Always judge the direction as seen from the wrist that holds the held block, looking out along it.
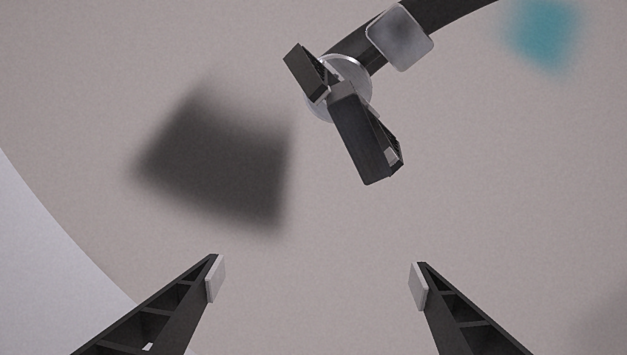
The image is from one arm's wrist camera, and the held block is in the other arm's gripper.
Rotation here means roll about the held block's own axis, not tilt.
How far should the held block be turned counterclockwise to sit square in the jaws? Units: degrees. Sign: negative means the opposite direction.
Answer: -20
